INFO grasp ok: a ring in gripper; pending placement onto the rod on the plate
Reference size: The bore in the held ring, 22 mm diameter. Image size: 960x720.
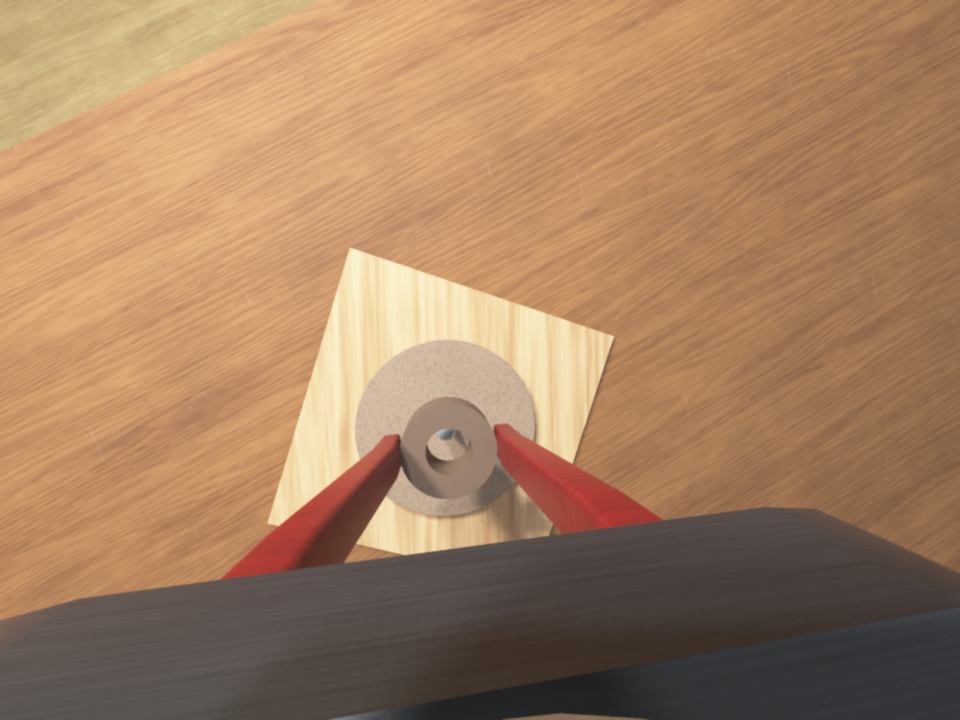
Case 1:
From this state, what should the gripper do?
It's lined up and straight, so guide it straight on.

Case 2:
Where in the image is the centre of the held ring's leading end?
(448, 439)

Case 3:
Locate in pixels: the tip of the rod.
(445, 431)

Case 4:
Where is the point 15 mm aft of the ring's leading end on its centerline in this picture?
(448, 448)

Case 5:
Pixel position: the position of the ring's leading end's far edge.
(450, 481)

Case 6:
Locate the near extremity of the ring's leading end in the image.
(445, 396)

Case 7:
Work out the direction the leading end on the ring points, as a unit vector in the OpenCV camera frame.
[-0.12, -0.06, 0.99]

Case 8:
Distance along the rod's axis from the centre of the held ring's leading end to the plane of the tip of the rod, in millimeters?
23.2 mm

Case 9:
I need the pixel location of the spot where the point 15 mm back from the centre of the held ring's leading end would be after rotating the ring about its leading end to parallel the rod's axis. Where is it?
(448, 448)

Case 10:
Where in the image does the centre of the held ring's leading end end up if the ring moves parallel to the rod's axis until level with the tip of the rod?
(447, 428)
